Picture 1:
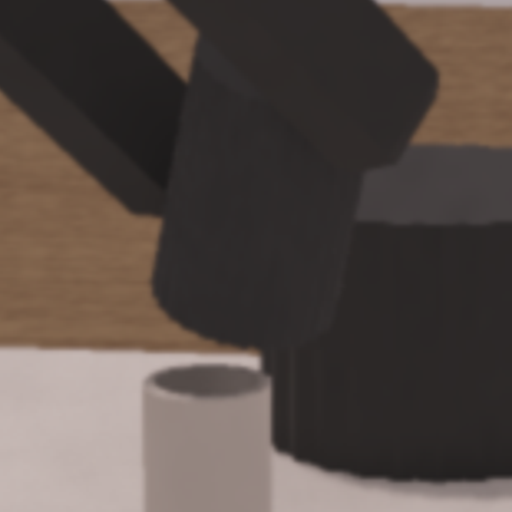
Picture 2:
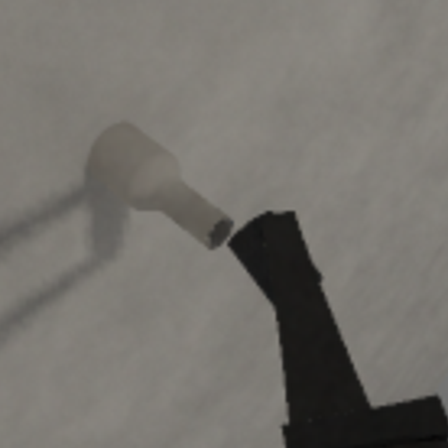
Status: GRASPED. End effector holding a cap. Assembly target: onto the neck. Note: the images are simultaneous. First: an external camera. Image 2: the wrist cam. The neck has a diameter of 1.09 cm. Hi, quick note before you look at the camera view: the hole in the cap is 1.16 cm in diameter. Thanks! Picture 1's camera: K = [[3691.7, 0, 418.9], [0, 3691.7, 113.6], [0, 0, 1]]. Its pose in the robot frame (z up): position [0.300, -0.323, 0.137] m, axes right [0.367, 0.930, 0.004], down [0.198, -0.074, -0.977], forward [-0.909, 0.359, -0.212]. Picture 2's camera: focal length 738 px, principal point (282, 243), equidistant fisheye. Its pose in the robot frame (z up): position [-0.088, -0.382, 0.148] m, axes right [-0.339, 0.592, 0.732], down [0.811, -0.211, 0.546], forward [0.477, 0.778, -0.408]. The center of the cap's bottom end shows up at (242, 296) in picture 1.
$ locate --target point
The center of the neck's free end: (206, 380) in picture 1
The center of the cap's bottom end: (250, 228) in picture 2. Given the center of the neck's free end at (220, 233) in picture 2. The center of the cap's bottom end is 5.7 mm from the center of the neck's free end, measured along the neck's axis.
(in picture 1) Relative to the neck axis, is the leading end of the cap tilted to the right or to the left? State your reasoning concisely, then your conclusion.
Leading end at (242, 296)
10 mm back along its center line: (262, 198)
If it were straight, that would be at (242, 182)
The difference has a component of 20.1 px to the right
At about 11.84 px/mm, that's 20.1 / 11.84 = 1.7 mm
Its back end leans asin(1.7 / 10) = 10° that way, so its leading end points to the left
=> Left
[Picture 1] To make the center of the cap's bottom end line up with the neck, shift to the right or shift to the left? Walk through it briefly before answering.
Leading end at (242, 296), neck at (206, 380)
Gap along the axis ≈ 5.7 mm
Pushed straight on, it lands at (243, 361)
Its miss has a component of 37.0 px to the right
Scale that way ≈ 11.78 px/mm
Offset = 37.0 / 11.78 = 3.1 mm
=> Left
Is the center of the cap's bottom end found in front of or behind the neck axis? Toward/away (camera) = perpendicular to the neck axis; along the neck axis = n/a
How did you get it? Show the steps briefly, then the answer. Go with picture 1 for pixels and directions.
Picture 1: leading end at (242, 296), neck at (206, 380)
Picture 2: leading end at (250, 228), neck at (220, 233)
Let g be the gap along the axis, d the offset away from picture 1's camera, and s the offset to the right in picture 1
s ≈ 3.1 mm
In picture 1 it looks 7.1 mm out along the axis: 0.96 g + 0.28 d = 7.1
In picture 2 it looks -6.4 mm across the axis (down is positive): -0.96 d - 0.27 s = -6.4
Solving: g = 5.7 mm, d = 5.8 mm
=> Behind
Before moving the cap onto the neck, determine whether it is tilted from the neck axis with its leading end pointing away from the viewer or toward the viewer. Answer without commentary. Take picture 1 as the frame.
Away
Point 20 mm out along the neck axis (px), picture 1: (204, 149)
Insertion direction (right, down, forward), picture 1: [0.00, 0.98, 0.21]
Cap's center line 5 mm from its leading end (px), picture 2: (260, 242)
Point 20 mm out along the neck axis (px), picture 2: (271, 273)
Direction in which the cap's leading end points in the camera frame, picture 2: [-0.60, -0.78, 0.17]
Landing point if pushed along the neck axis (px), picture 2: (235, 217)
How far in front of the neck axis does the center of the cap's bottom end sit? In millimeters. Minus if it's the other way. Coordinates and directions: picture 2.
-1.6
